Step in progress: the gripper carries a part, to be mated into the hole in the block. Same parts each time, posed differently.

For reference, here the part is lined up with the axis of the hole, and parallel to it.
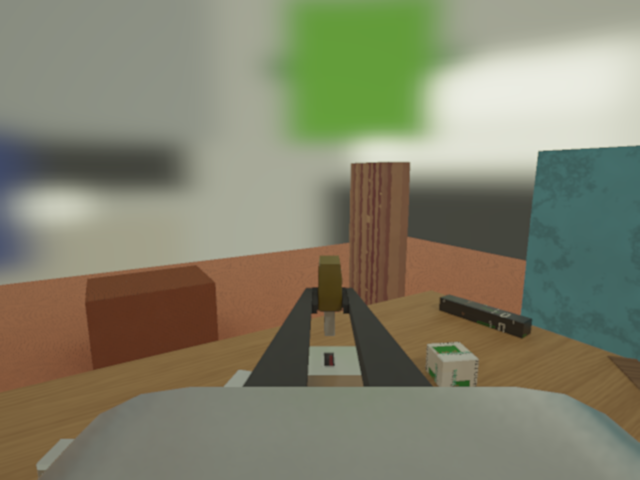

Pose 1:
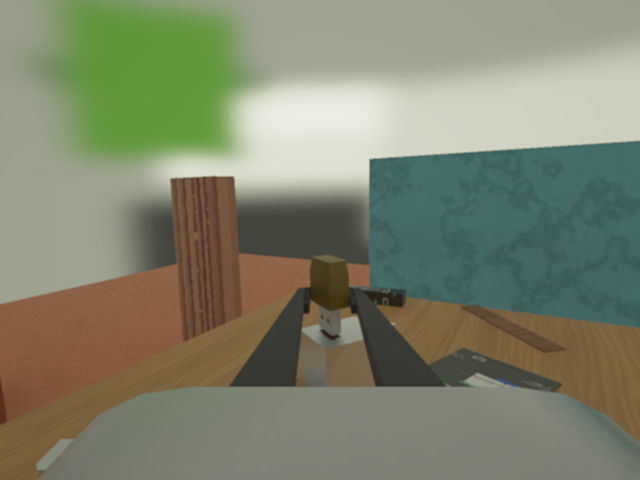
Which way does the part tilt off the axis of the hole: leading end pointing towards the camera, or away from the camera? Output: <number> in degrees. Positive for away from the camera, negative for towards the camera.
0
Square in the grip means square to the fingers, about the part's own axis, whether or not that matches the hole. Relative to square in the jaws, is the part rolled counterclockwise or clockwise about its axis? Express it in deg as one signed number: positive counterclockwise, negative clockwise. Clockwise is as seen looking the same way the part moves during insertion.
29
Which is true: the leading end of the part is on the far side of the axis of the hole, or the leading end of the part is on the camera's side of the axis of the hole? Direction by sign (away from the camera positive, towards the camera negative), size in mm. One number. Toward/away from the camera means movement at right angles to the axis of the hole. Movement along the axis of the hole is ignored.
0.1

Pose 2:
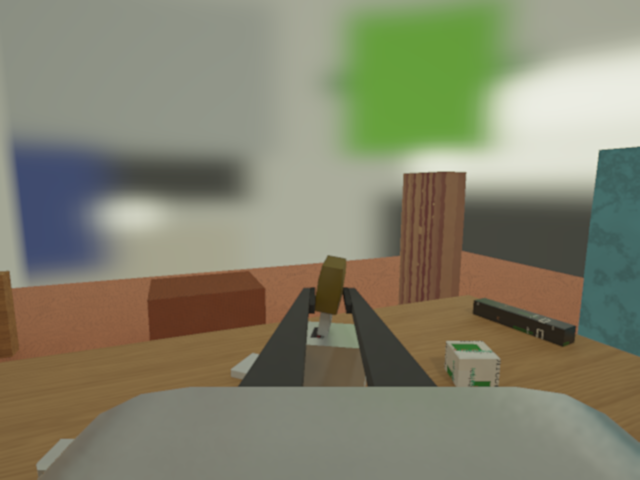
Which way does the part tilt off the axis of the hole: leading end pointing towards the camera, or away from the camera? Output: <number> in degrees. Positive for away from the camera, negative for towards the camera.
7
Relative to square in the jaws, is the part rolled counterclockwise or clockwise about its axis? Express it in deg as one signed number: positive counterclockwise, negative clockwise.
-10
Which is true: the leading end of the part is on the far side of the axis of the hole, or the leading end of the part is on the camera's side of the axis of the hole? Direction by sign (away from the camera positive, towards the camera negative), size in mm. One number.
1.2

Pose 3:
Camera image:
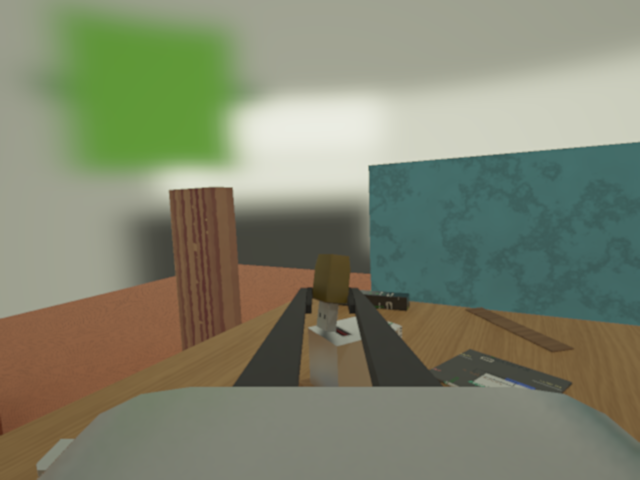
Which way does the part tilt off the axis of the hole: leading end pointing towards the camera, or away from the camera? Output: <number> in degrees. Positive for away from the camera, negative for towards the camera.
-11
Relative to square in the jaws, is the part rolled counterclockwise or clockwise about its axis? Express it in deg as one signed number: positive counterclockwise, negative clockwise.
21
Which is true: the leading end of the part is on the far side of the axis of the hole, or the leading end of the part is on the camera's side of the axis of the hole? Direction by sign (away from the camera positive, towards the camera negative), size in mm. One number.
-1.7

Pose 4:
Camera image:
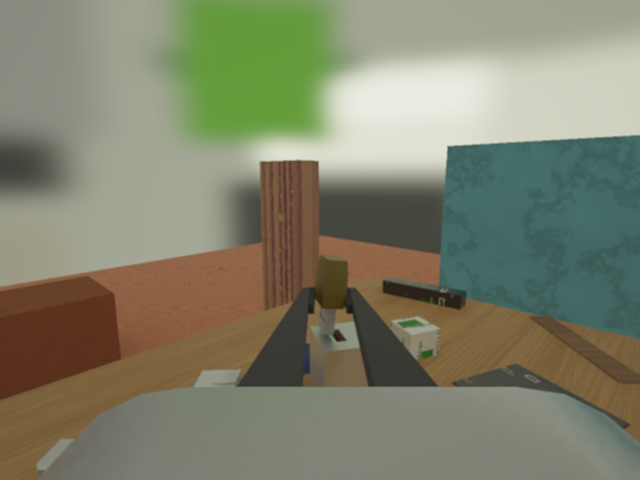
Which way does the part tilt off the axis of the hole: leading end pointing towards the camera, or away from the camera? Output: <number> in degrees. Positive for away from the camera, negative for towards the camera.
-6
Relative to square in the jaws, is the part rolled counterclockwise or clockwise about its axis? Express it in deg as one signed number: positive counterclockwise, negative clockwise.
12
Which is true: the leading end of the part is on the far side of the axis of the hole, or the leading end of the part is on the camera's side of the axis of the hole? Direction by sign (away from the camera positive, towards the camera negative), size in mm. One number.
1.6

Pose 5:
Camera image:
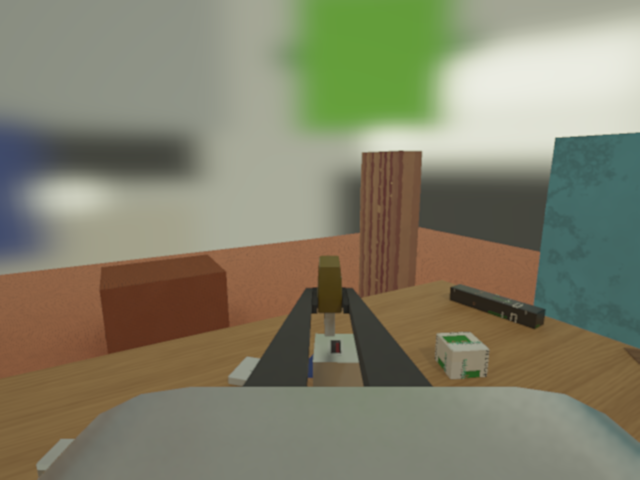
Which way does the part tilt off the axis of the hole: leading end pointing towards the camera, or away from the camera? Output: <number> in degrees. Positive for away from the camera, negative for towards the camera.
2
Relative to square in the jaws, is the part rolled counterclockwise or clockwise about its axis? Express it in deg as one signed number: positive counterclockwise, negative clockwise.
0
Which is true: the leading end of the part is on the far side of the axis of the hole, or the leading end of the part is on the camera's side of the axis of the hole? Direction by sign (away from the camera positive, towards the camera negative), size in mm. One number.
2.4

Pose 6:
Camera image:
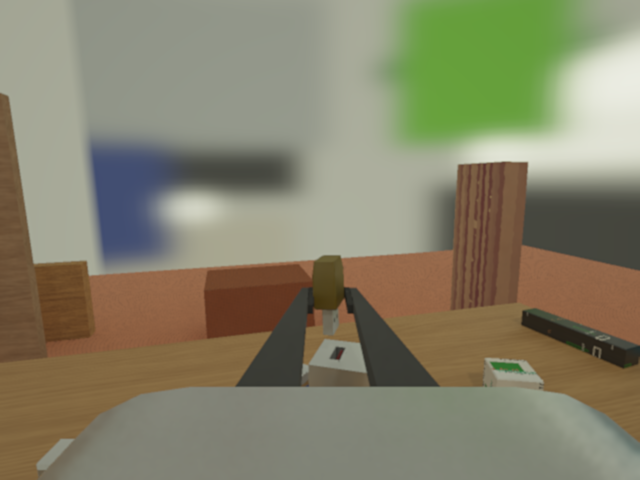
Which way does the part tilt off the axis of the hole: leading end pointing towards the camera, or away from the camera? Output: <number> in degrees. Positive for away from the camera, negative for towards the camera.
-2
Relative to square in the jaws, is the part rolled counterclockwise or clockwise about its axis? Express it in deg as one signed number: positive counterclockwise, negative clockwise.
-15
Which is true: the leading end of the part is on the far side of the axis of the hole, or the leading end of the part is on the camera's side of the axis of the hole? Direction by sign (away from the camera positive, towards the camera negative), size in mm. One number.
0.7
